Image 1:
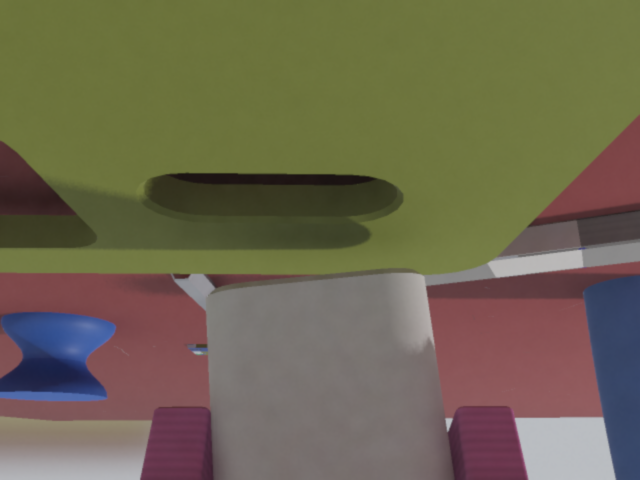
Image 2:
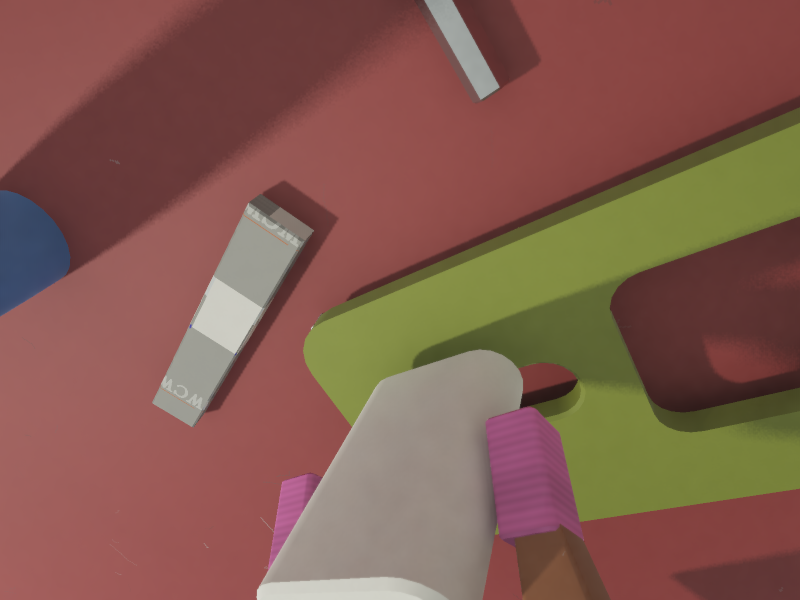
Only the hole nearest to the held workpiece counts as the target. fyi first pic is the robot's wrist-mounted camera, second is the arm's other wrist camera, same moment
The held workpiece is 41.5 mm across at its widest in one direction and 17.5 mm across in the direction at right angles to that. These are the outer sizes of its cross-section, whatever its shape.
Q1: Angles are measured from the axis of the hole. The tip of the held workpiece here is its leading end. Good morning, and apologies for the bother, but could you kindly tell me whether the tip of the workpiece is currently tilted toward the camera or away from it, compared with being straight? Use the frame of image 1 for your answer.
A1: Toward
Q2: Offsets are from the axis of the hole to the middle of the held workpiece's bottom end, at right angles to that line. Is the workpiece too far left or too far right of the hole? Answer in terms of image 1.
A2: right
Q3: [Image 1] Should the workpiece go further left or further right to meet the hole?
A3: left
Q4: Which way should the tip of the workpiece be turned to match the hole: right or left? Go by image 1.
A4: Right
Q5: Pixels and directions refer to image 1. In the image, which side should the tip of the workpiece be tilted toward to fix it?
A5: Right
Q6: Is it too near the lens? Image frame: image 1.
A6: No
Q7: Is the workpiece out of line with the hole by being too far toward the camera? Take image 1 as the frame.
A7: No
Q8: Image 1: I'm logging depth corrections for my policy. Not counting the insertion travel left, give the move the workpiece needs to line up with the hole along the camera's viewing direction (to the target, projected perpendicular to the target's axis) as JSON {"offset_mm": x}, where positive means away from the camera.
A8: {"offset_mm": -17.0}
